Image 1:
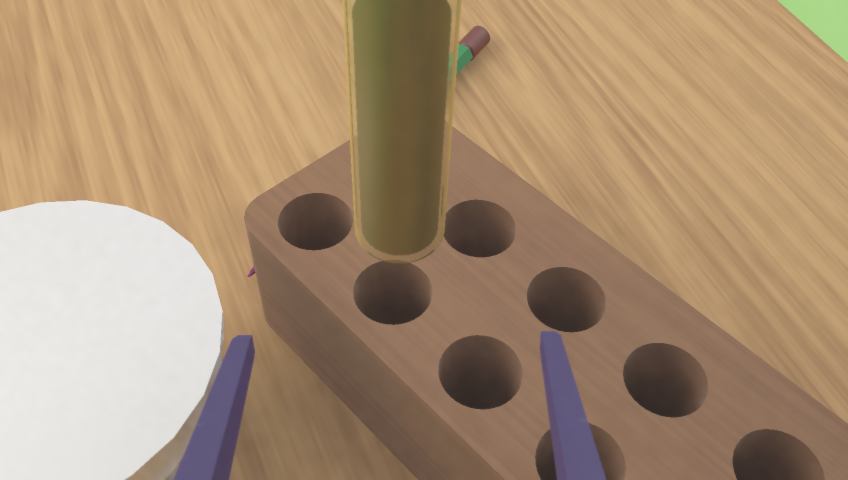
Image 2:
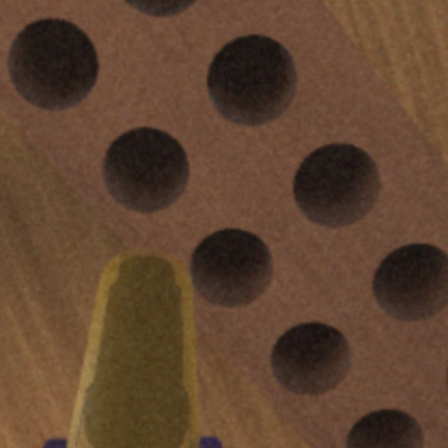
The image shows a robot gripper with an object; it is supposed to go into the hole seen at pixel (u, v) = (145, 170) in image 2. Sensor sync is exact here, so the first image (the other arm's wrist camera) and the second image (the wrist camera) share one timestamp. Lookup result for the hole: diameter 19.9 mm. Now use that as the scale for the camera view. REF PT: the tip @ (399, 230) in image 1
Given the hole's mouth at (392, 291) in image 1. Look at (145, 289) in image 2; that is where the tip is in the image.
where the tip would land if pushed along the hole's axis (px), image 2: (150, 227)
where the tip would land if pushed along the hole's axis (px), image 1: (398, 336)

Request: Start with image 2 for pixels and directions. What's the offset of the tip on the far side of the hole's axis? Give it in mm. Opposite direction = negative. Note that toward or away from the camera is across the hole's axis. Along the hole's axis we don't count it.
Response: 13.2

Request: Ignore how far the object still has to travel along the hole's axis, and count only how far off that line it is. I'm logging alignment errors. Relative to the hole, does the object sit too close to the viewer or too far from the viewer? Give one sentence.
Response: It sits too far from the viewer.
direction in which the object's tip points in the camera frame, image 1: [-0.03, 0.62, 0.78]
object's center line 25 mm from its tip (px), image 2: (141, 341)

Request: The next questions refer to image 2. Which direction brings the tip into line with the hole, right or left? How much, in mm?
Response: left, 2.3 mm

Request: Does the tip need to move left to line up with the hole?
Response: yes
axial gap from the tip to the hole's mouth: 40.4 mm
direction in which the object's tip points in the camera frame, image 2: [0.01, -0.39, 0.92]
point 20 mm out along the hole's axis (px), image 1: (392, 241)
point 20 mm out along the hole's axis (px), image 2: (143, 194)

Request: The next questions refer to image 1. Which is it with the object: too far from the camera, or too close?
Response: Too close to the camera, 13.3 mm.

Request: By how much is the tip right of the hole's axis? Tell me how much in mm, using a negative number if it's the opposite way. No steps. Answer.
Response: 1.5

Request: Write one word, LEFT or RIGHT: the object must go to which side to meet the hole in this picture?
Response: LEFT
